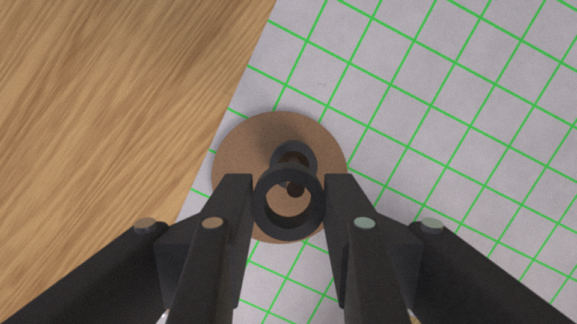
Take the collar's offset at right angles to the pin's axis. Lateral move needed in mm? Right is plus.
3 mm
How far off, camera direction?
1 mm too far from the camera.
